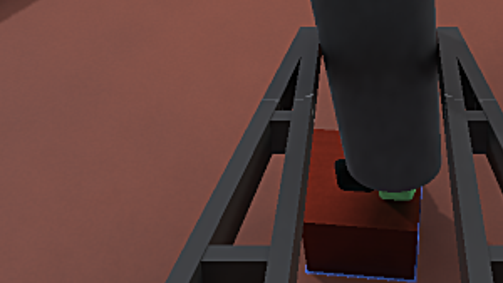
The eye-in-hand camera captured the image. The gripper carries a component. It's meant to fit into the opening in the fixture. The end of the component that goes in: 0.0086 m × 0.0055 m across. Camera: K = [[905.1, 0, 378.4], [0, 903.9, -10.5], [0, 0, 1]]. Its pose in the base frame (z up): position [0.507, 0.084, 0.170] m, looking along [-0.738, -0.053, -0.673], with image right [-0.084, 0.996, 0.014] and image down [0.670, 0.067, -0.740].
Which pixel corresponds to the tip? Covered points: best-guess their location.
(397, 186)

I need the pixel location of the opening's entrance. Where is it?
(357, 175)

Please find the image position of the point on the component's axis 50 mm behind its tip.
(377, 36)

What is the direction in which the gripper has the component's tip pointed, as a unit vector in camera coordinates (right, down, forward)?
[0.07, 0.61, 0.79]

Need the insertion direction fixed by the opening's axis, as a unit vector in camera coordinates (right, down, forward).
[0.00, 0.62, 0.78]

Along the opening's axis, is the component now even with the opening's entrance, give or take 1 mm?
Yes

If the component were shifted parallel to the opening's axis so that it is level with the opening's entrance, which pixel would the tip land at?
(397, 187)

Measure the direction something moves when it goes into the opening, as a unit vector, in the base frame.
[-0.16, 0.00, -0.99]

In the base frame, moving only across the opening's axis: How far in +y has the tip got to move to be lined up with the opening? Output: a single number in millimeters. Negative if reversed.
-7.7

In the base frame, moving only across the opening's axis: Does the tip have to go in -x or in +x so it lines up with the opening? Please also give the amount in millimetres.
-x, 1.9 mm

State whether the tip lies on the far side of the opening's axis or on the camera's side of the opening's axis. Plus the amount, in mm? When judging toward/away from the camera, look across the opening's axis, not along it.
Camera's side, 2.6 mm

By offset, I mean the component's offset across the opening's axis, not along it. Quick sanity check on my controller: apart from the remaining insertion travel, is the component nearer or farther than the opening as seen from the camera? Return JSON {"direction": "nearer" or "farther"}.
{"direction": "nearer"}

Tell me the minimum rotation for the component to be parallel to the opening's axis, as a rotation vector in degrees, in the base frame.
[-4, -1, 1]

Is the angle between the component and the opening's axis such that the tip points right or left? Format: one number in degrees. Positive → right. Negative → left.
4

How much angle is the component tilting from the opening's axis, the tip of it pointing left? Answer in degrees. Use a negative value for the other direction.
-4

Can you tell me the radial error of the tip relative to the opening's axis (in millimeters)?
7.9 mm
